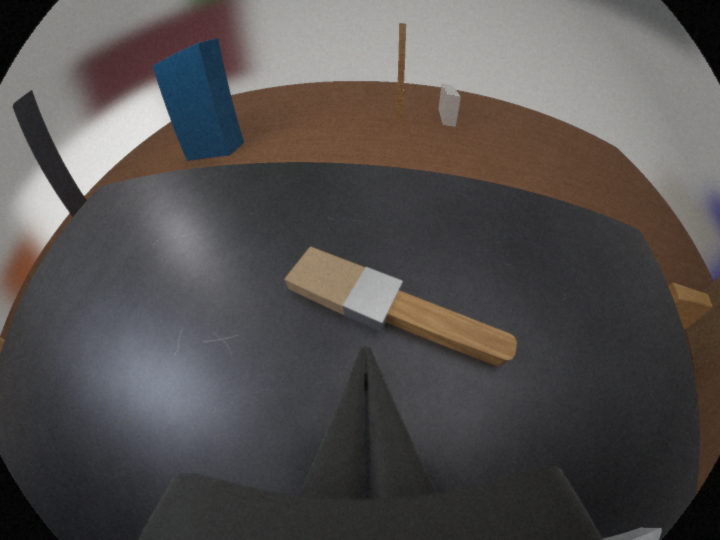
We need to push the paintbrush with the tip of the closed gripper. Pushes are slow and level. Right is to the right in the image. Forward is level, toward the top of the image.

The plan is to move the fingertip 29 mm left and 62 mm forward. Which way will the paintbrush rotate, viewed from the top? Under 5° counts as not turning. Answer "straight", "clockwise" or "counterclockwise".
clockwise
